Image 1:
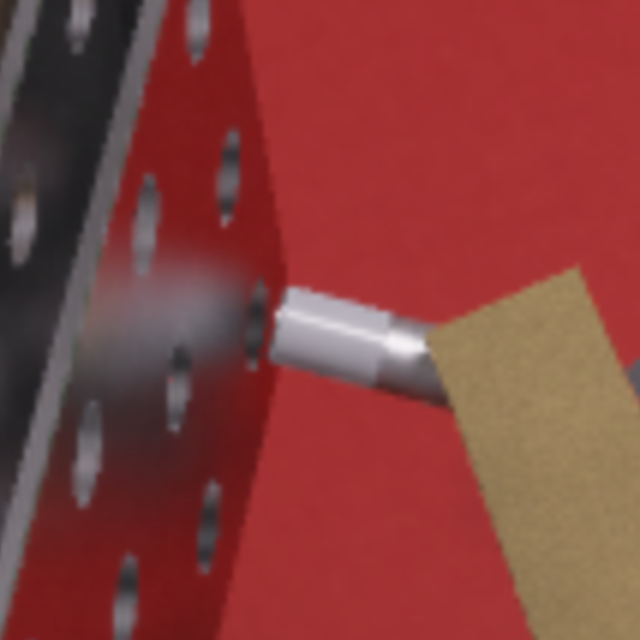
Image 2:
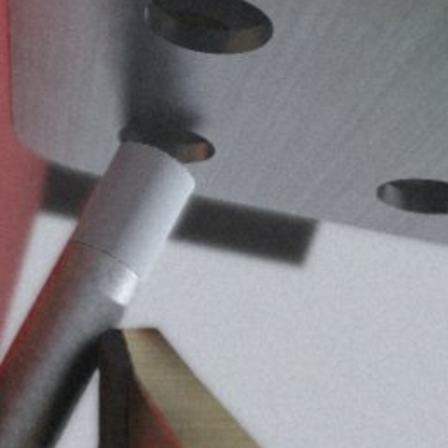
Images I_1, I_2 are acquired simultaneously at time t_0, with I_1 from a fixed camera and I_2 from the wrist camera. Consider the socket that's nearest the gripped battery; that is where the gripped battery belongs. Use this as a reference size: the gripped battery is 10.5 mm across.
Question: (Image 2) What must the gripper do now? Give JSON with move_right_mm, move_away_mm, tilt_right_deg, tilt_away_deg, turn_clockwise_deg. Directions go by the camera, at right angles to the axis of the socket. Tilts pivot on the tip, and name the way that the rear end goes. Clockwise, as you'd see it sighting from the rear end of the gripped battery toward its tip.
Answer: {"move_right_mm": 0.5, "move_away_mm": -0.8, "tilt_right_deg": 16, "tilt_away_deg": 2, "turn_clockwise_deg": 0}
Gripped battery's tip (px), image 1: (276, 323)
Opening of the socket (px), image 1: (256, 324)
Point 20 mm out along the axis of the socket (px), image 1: (404, 338)
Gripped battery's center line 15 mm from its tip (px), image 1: (385, 352)
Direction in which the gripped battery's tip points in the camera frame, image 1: [-0.96, -0.26, -0.07]
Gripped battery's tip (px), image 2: (157, 164)
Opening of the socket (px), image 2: (165, 144)
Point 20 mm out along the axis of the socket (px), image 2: (134, 300)
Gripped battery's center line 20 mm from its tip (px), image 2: (81, 305)
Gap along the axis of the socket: 2.5 mm
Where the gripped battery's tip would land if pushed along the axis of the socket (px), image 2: (161, 145)
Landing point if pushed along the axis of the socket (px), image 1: (257, 321)

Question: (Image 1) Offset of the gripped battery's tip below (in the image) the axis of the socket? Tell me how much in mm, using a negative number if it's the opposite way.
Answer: -0.4

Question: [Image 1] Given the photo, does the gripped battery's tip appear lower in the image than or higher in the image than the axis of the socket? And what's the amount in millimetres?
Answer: 0.4 mm higher
